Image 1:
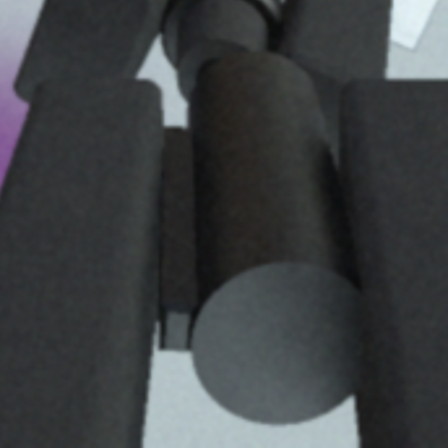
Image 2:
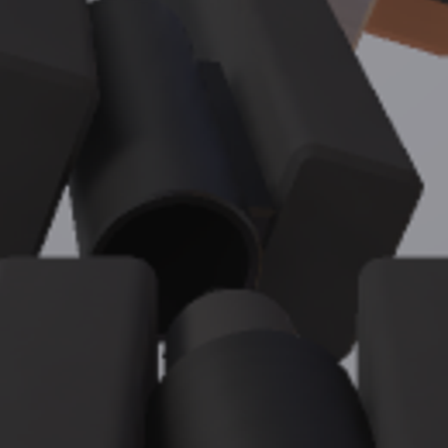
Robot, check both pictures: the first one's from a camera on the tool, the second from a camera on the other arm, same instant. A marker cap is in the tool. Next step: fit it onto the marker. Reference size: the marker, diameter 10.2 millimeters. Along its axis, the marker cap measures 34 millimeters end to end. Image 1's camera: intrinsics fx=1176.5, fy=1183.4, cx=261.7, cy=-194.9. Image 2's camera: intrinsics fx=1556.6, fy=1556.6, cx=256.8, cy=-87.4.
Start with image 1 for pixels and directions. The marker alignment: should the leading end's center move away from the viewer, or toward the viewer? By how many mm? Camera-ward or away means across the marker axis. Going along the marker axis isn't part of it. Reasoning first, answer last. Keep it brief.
Image 1: leading end at [253, 111], marker at [218, 108]
Image 2: leading end at [174, 270], marker at [218, 305]
Let g be the gap along the axis, d the offset away from image 1's camera, and s the offset to the right in image 1
s ≈ 3.4 mm
In image 1 it looks 0.1 mm out along the axis: 0.53 g + 0.85 d - 0.02 s = 0.1
In image 2 it looks 3.2 mm out along the axis: 0.52 g - 0.72 d + 0.46 s = 3.2
Solving: g = 1.8 mm, d = -0.9 mm
Answer: 0.9 mm away

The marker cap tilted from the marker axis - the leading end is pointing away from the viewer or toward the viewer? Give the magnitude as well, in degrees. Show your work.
Leading end at [253, 111]
30 mm back along its center line: [279, 308]
If it were straight, that would be at [253, 336]
The difference has a component of 26.5 px toward the viewer
At about 11.15 px/mm, that's 26.5 / 11.15 = 2.4 mm
Its rear end leans asin(2.4 / 30) = 5° that way, so its leading end points away from the viewer
Answer: 5° away

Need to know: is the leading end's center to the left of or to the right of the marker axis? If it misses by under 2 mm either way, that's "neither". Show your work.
Leading end at [253, 111], marker at [218, 108]
Gap along the axis ≈ 1.9 mm
Pushed straight on, it lands at [253, 101]
Its miss has a component of 34.4 px to the right
Scale that way ≈ 10.0 px/mm
Offset = 34.4 / 10.0 = 3.4 mm
Answer: Right

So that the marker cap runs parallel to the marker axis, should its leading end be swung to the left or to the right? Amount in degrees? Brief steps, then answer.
Leading end at [253, 111]
30 mm back along its center line: [279, 308]
If it were straight, that would be at [253, 336]
The difference has a component of 25.4 px to the right
At about 13.52 px/mm, that's 25.4 / 13.52 = 1.9 mm
Its rear end leans asin(1.9 / 30) = 4° that way, so its leading end points to the left
Answer: 4° right
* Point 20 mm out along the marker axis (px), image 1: [211, 240]
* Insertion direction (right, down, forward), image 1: [-0.01, -0.31, 0.95]
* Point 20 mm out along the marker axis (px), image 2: [185, 182]
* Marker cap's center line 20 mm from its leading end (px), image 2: [139, 133]
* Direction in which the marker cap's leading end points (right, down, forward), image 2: [0.19, 0.36, -0.91]
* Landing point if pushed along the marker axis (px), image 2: [177, 283]

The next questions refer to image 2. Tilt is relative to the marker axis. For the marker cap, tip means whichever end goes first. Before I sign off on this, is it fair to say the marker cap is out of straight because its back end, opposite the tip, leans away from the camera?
No
